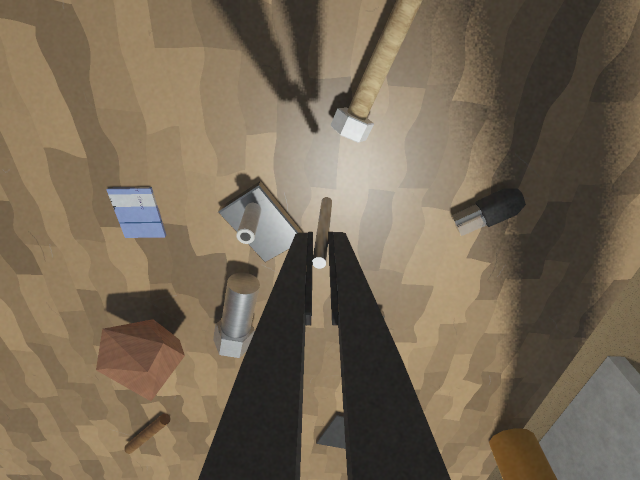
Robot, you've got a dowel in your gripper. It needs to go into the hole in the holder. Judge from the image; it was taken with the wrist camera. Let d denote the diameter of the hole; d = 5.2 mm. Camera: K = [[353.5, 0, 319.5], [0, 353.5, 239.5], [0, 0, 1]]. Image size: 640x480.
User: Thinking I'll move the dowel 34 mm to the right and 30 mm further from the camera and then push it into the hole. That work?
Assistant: No. That move goes the wrong way. Swing the dowel's rear end 5° to the right, pivoting on its tip. Shift the dowel 34 mm to the left and 30 mm further from the camera. Then push it straight in.
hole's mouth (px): (245, 236)
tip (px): (326, 201)
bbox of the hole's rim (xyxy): [240, 232, 250, 241]
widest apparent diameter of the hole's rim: 11 px
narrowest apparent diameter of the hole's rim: 9 px
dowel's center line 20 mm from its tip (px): (323, 226)
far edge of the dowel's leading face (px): (325, 206)
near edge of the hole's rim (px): (245, 232)
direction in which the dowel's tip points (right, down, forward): [0.08, -0.56, 0.82]
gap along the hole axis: 8 mm
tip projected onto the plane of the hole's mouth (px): (326, 193)
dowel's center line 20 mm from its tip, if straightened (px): (328, 226)
